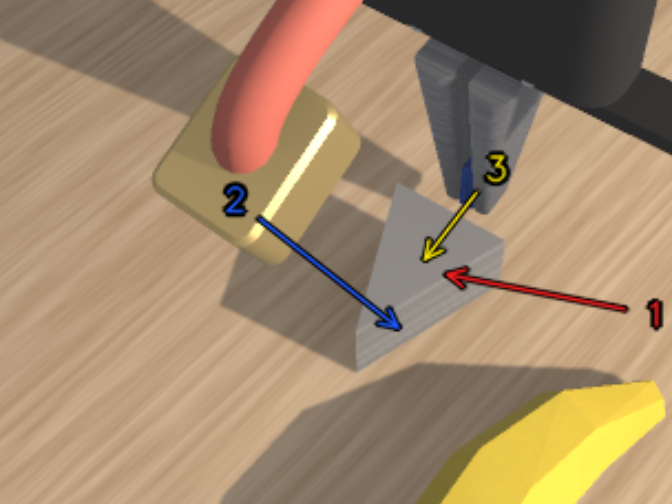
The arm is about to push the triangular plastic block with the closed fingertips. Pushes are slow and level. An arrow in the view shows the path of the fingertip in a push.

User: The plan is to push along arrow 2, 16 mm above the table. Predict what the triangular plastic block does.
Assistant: It slides, and turns counterclockwise by about 40° (seen from above).
